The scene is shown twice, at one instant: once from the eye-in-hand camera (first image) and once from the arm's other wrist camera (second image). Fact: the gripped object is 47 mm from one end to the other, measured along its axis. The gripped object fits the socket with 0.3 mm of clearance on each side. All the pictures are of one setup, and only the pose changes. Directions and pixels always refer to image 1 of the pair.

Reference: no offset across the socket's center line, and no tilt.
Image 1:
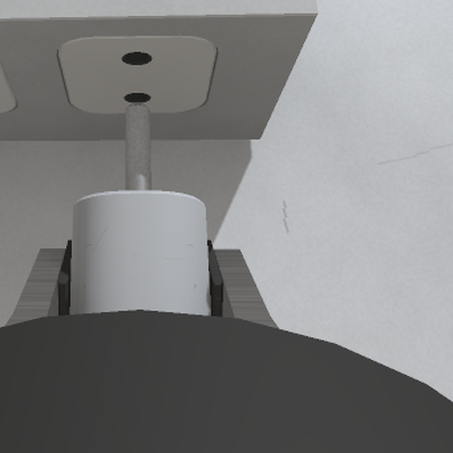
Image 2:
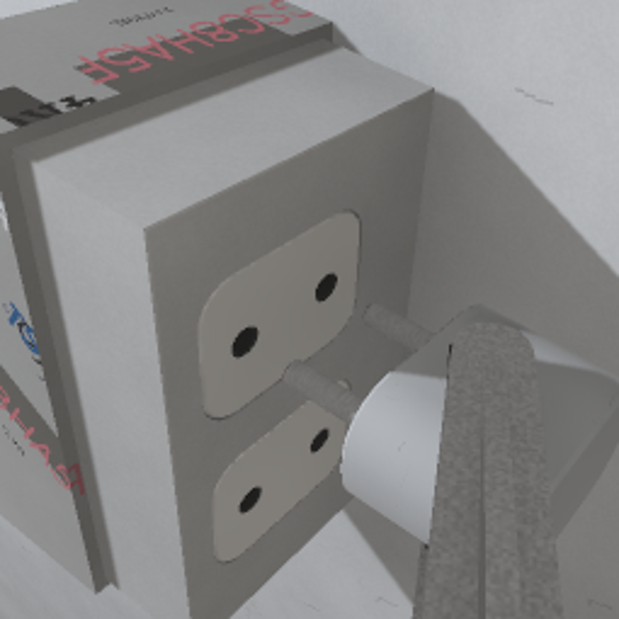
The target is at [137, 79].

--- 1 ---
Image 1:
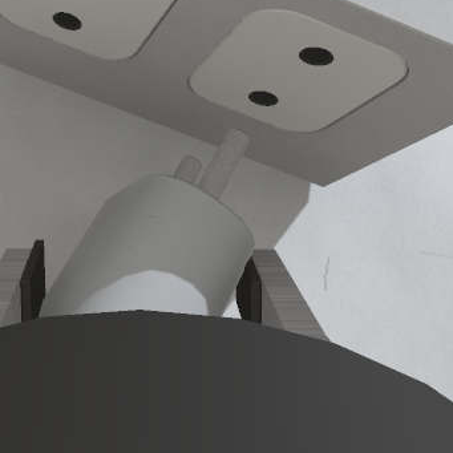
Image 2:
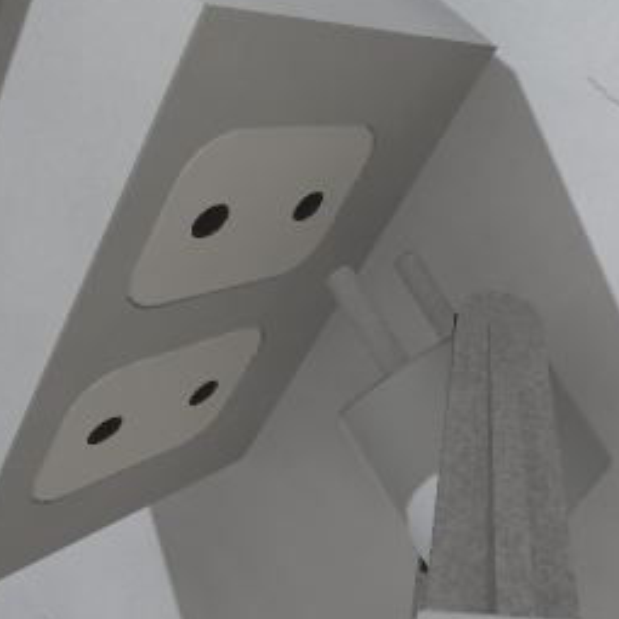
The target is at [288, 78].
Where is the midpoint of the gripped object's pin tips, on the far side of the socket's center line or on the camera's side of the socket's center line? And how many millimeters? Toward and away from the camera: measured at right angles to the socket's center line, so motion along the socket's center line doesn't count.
far side, 14.8 mm

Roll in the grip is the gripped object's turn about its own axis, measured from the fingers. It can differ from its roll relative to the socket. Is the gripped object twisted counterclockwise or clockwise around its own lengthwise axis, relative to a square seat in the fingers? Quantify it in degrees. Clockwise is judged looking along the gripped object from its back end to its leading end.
clockwise, 26°

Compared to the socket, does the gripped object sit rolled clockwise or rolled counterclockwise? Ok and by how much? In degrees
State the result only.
clockwise, 4°

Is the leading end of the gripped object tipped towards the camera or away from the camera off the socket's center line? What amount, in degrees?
away, 6°

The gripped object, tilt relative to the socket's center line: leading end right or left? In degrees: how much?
right, 14°

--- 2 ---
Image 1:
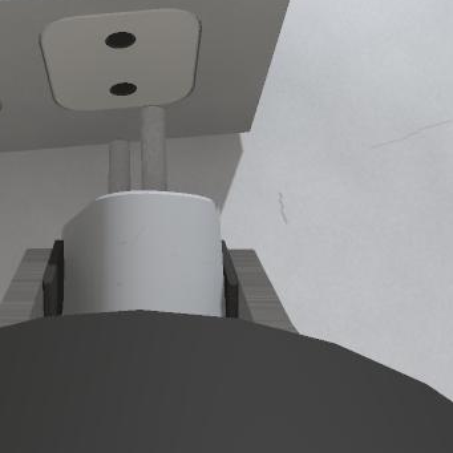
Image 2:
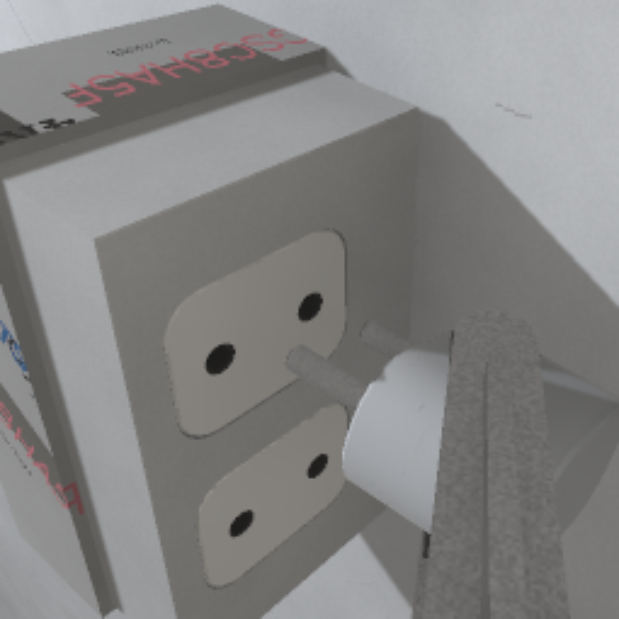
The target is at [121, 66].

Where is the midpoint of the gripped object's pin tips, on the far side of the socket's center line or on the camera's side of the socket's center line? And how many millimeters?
far side, 4.2 mm

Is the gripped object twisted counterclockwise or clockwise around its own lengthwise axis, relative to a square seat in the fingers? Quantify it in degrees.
clockwise, 20°

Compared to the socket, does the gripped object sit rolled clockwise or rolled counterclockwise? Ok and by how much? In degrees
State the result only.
clockwise, 20°

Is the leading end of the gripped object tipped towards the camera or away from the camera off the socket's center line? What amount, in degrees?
towards, 5°

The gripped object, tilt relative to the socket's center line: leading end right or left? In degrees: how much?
right, 5°

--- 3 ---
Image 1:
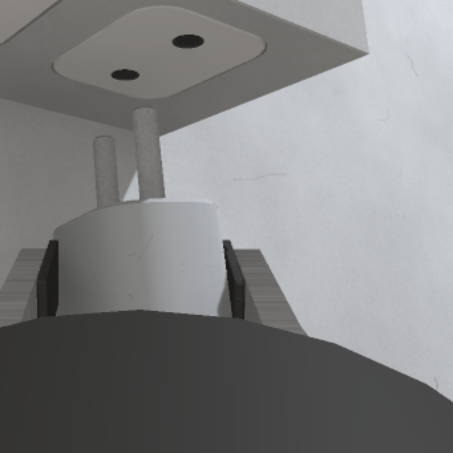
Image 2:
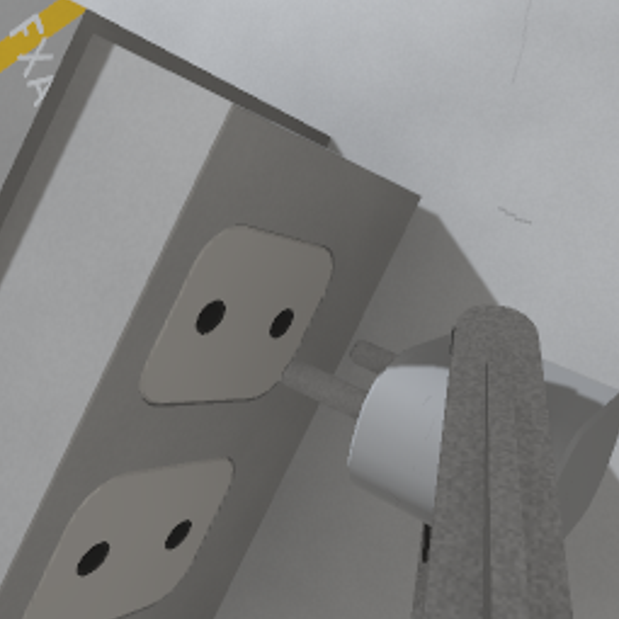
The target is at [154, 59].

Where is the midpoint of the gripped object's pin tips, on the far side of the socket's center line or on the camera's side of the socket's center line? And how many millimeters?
far side, 5.9 mm

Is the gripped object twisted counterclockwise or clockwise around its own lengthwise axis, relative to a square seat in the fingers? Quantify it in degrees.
clockwise, 25°

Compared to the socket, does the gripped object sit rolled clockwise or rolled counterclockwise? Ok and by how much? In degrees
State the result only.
counterclockwise, 12°

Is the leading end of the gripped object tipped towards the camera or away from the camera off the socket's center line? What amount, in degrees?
towards, 3°

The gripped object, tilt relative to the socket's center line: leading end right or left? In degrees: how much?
left, 5°

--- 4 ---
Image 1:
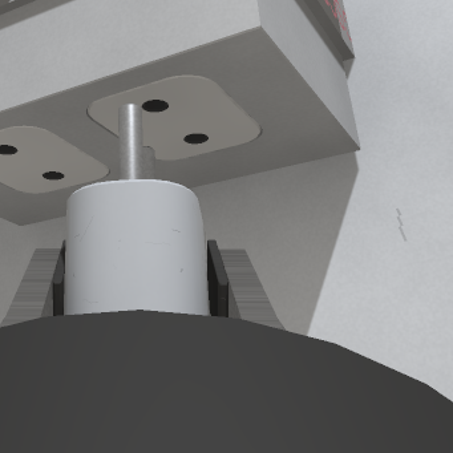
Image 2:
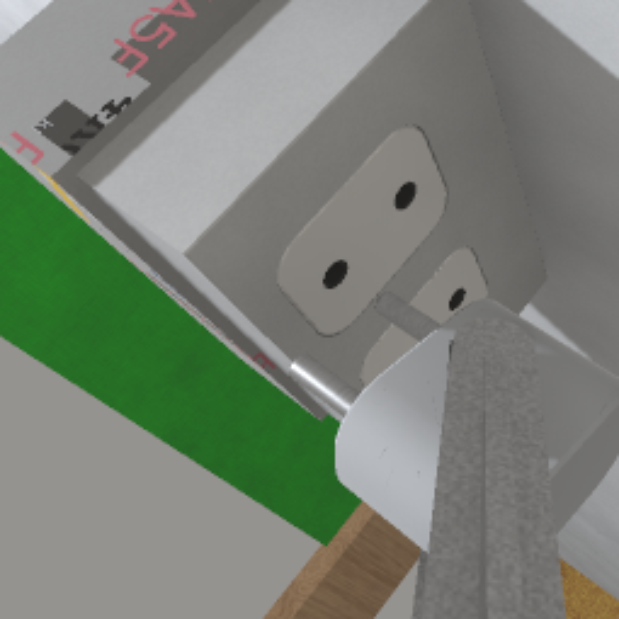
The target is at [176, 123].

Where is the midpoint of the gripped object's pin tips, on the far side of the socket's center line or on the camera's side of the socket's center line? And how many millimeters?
camera's side, 14.8 mm

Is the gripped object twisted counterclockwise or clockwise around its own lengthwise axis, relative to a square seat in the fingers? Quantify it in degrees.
counterclockwise, 8°

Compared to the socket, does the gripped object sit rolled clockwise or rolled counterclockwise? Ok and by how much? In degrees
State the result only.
clockwise, 22°

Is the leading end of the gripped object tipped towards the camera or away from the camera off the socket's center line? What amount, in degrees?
0°

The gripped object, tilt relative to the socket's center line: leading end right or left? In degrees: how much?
0°
